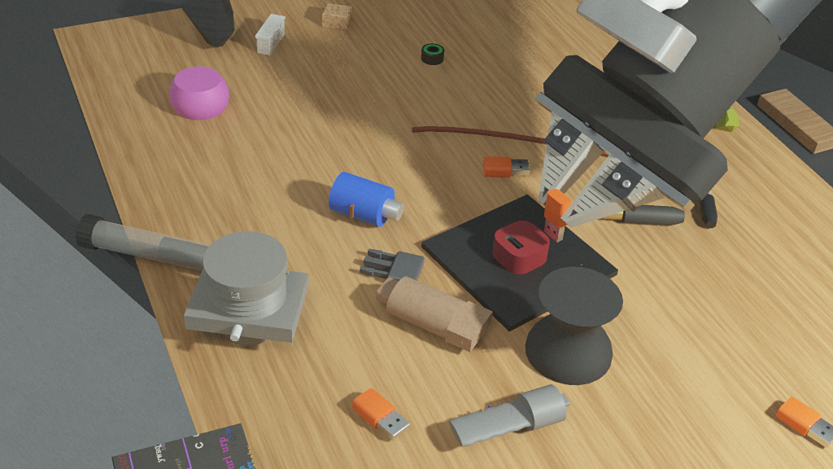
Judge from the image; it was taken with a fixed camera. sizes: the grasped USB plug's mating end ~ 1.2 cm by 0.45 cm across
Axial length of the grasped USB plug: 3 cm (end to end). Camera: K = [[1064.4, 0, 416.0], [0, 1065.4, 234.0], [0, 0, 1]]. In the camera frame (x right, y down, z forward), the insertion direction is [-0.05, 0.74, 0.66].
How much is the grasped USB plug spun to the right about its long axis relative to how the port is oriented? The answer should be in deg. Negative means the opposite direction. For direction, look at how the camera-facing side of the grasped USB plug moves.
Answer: -0.5
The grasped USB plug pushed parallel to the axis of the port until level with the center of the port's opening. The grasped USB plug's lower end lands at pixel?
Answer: (551, 244)
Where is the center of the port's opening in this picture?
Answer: (514, 241)
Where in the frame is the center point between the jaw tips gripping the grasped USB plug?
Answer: (554, 213)
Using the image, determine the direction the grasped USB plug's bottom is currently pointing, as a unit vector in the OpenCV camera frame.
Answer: [-0.03, 0.75, 0.66]
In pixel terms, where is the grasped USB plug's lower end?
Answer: (553, 235)
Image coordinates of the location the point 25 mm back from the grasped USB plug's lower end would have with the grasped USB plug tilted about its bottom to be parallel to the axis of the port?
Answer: (559, 203)
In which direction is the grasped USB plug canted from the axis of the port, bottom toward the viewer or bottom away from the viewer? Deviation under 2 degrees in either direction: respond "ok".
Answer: ok
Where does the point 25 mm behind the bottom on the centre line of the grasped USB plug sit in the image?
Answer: (558, 202)
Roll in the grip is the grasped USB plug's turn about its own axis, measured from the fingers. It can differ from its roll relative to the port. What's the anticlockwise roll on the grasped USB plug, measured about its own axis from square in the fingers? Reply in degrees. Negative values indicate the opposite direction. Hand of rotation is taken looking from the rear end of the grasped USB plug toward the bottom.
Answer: 0.0
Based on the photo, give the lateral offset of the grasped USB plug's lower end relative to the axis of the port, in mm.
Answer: 22.1 mm
